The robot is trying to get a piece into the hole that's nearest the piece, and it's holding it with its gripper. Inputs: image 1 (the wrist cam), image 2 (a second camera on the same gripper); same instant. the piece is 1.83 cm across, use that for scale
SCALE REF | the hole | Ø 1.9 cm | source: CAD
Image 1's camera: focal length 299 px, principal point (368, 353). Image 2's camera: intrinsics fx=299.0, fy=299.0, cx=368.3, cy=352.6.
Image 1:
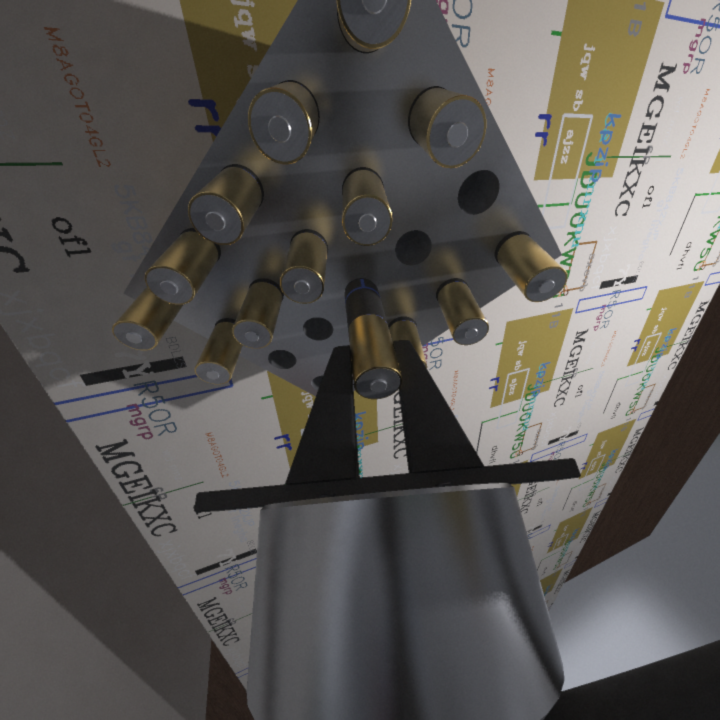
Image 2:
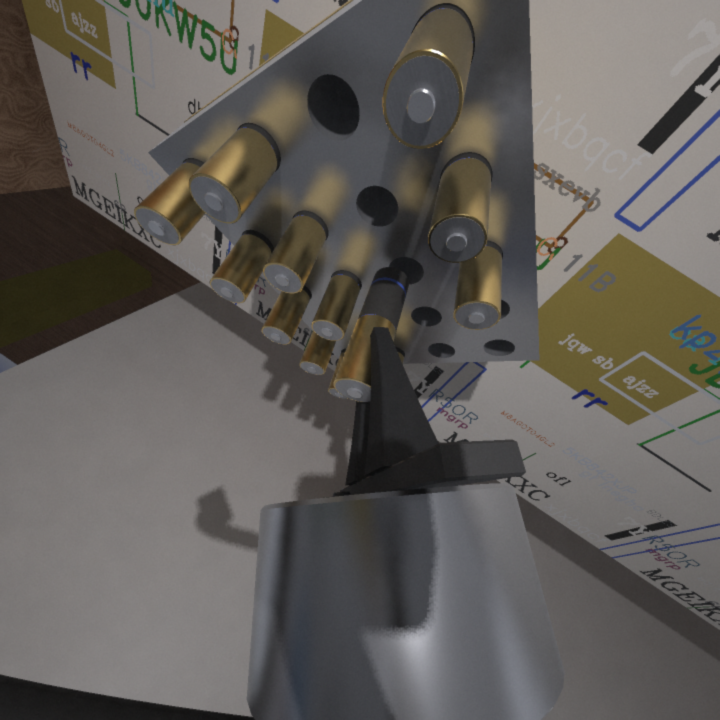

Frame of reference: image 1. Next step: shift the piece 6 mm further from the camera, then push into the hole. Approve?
No. Swing the piece's back end 3.3 degrees to the left and 2.2 degrees further from the camera, pivoting on its tip. Then make that move, and slide it straight in.
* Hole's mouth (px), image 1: (361, 292)
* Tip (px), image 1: (361, 294)
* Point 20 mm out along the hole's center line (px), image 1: (362, 313)
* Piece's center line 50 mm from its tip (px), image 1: (373, 357)
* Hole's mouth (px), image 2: (405, 271)
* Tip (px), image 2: (391, 281)
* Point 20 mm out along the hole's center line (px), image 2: (398, 299)
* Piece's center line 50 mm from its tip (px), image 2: (365, 360)
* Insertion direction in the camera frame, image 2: [0.24, -0.83, 0.50]
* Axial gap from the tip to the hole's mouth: 10 mm
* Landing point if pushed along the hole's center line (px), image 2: (395, 267)
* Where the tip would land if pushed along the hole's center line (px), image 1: (360, 283)
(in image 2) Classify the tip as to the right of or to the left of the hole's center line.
Left
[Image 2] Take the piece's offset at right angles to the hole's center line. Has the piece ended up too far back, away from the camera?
No
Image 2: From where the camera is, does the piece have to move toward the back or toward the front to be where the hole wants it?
back
